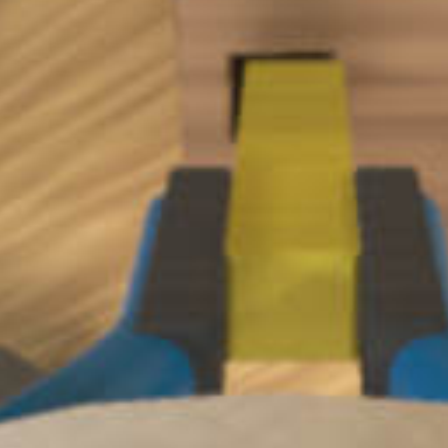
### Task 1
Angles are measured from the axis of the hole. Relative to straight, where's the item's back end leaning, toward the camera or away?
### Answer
It's leaning toward the camera.
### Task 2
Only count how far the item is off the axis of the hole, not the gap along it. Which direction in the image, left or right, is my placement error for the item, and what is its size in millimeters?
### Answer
Right, 1.5 mm
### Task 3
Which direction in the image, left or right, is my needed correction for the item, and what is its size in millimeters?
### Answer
Left, 1.5 mm
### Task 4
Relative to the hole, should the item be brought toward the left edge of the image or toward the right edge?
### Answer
It should be brought toward the left edge.
